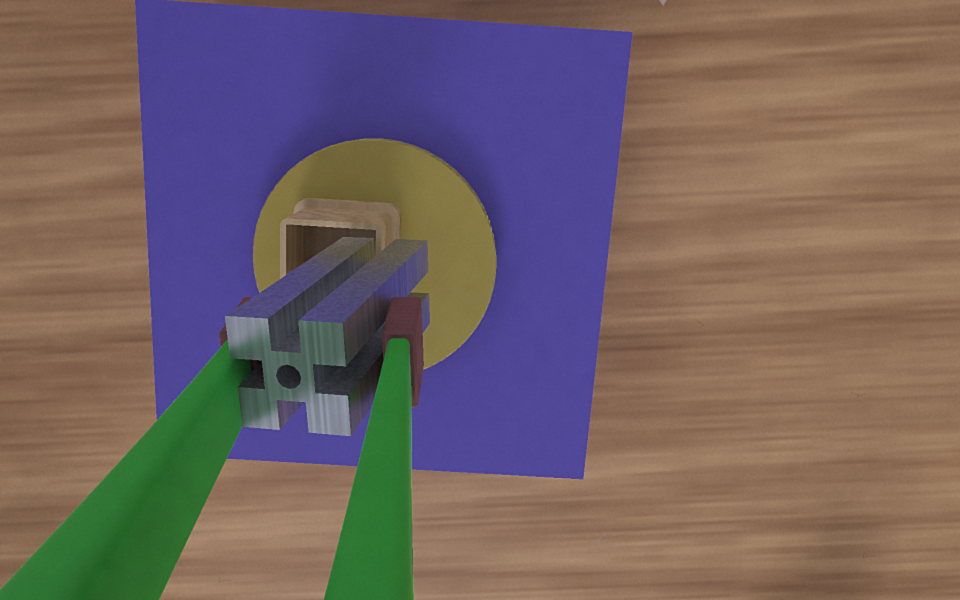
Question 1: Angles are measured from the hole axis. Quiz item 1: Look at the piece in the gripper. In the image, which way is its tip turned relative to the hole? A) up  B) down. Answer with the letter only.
A
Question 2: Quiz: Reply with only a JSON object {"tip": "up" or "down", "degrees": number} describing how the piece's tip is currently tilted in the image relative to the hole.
{"tip": "up", "degrees": 4}
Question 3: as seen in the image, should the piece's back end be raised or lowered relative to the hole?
it should be raised.
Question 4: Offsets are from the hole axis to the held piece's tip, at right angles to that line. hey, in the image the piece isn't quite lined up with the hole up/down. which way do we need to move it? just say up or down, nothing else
up
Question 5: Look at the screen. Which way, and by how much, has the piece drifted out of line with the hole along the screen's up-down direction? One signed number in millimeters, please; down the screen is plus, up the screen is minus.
+1.1 mm
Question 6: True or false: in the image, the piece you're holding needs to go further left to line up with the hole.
True
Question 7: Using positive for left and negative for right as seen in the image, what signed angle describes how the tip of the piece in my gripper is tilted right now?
-10°
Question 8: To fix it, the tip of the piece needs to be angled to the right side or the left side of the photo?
It needs to be angled to the left side.
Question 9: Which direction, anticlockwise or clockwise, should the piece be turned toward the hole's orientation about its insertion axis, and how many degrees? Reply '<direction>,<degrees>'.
clockwise,4
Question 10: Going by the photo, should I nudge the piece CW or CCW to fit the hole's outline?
Nudge it 4° CW.
